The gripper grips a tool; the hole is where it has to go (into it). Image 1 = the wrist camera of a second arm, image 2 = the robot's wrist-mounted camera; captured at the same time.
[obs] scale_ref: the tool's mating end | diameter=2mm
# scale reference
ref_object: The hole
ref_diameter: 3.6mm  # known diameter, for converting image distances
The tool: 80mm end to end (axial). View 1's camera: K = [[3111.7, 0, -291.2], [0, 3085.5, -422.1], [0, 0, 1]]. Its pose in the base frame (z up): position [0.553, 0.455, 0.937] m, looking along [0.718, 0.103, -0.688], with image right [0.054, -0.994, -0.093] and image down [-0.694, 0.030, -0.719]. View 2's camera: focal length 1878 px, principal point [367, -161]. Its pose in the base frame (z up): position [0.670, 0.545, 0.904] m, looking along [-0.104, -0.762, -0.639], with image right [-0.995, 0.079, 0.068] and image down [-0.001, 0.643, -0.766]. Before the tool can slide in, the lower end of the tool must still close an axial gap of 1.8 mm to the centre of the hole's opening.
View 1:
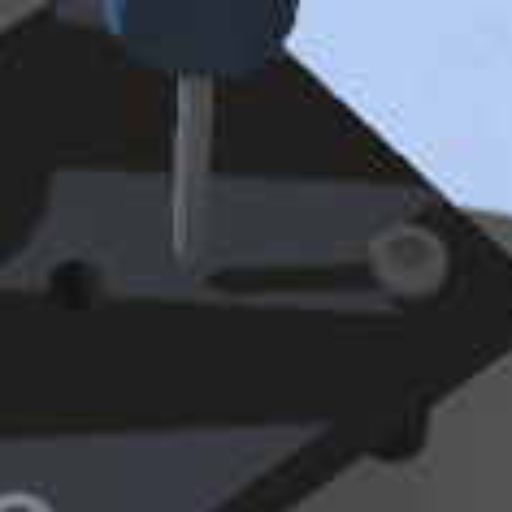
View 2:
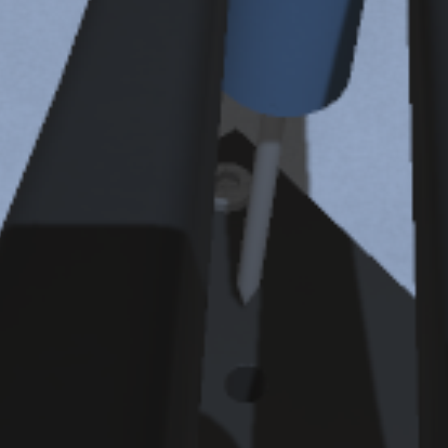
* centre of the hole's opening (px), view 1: [78, 284]
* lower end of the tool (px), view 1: [187, 268]
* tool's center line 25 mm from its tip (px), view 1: [197, 45]
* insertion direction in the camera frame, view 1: [0.09, 0.72, 0.69]
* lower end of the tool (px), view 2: [245, 302]
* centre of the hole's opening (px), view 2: [246, 383]
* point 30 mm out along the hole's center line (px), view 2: [257, 146]
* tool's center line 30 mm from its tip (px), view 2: [281, 61]
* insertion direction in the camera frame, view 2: [-0.07, 0.77, 0.64]
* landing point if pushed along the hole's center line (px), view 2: [244, 315]
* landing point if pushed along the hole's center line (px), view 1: [187, 284]

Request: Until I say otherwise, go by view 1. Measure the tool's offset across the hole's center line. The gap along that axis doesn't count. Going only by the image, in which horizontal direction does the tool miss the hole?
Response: Rightward

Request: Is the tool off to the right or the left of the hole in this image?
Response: The right

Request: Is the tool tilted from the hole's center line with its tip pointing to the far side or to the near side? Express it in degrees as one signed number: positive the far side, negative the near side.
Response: 3.8

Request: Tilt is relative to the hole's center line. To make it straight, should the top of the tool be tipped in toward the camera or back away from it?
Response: It should be tipped 3.8 degrees back away from the camera.

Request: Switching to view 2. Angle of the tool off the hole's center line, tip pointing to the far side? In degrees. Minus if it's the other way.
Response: -0.6

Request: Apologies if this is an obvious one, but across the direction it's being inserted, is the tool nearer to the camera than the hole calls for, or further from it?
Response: further

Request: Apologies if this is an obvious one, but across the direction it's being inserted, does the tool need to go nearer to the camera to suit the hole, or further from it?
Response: nearer
